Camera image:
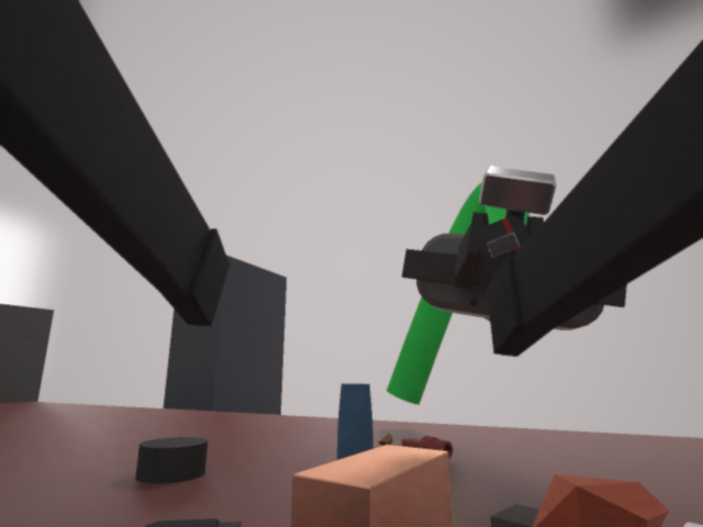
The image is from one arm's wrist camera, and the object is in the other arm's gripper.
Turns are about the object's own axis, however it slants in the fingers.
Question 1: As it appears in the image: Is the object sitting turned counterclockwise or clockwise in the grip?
counterclockwise
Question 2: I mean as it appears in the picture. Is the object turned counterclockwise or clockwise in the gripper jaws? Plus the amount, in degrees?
29° counterclockwise
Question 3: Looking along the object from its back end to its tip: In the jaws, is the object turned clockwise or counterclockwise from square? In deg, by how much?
29° clockwise
